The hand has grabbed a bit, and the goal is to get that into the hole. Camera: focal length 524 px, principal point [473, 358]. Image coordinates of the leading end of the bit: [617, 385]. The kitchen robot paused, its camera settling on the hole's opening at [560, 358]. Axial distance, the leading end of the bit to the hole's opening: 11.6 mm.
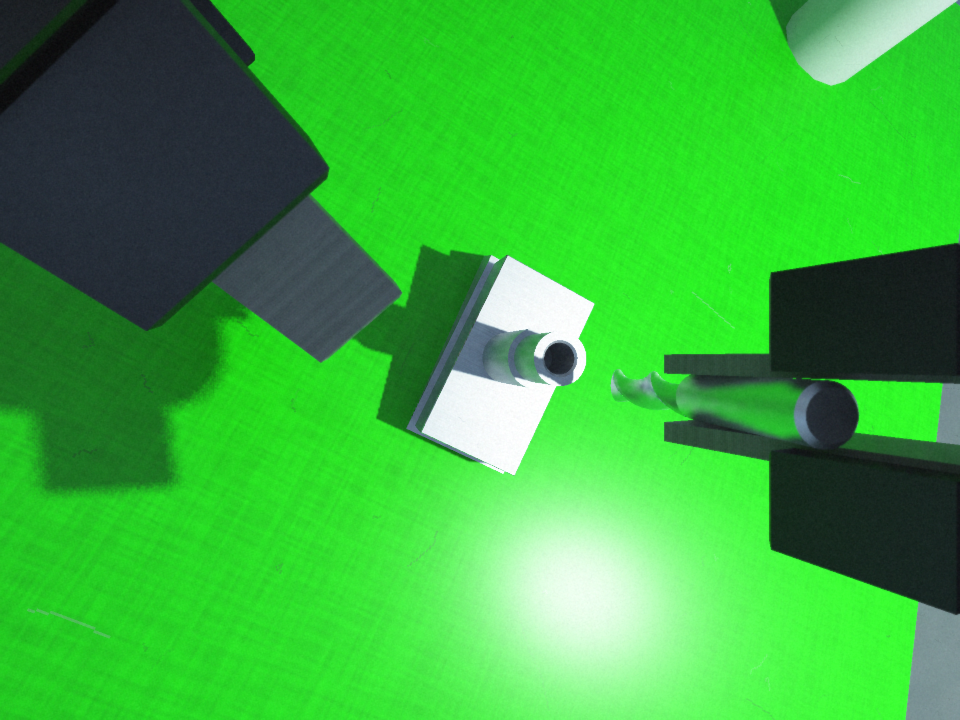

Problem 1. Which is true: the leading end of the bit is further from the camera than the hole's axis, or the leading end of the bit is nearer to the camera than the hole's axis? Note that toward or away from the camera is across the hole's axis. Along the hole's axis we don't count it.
further
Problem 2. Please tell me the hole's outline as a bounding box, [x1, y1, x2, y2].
[545, 342, 575, 374]
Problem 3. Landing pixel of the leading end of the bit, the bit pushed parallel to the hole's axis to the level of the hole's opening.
[598, 383]
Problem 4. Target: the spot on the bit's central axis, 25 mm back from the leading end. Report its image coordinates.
[659, 391]
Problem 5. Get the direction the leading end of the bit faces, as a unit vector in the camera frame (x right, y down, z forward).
[-0.09, 0.00, 1.00]
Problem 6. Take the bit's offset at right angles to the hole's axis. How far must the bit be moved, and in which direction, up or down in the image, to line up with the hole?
6.3 mm up
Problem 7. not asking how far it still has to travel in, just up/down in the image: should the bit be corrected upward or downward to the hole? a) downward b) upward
b
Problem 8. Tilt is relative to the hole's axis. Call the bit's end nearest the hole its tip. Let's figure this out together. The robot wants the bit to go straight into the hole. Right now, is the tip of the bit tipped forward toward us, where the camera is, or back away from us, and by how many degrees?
Back away from us, 7 degrees.
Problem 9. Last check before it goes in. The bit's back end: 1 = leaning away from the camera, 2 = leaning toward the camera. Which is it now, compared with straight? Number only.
2
